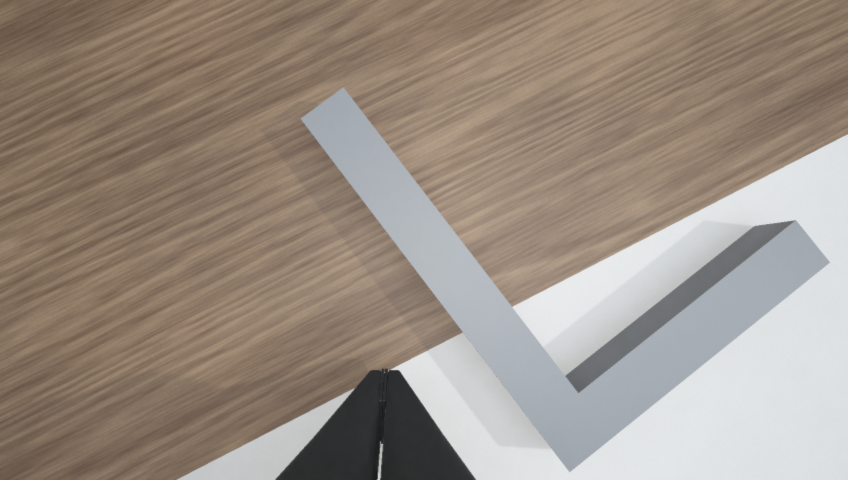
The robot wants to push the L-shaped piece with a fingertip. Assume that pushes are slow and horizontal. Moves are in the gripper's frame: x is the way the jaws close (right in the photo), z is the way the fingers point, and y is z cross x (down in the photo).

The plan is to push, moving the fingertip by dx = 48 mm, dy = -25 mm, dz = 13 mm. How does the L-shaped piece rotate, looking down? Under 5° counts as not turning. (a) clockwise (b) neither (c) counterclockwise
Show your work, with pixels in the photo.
The push goes from (385, 389) to (536, 295).
In the photo, it goes mostly right.
The center of mass is at (544, 294).
The push's line passes through the center of mass.
Pushing right, through the center of mass, slides it with almost no turn.
Answer: b
